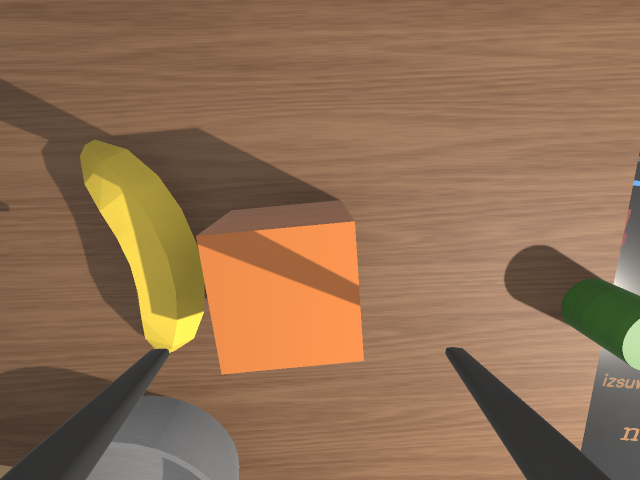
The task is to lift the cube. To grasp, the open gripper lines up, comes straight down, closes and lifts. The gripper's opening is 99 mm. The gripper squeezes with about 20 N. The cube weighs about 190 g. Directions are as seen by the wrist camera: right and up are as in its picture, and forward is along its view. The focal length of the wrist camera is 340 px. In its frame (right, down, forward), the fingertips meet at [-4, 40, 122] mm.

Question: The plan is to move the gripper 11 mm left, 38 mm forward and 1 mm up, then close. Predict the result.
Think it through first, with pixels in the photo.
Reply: Open fingertips: [181, 324] and [392, 323]
Their height above the table: 37 mm
Way in: clear.
The fingers overlap it by 22 mm from their tips.
Width at the pads: 59 mm
Once gripped, the pads press on it about 5° from head-on.
Weight: about 190 g
Center of mass: [289, 275], 21 mm horizontally from the middle of where it's gripped
The pads can hold that.
Answer: It's held firmly, and lifts cleanly.
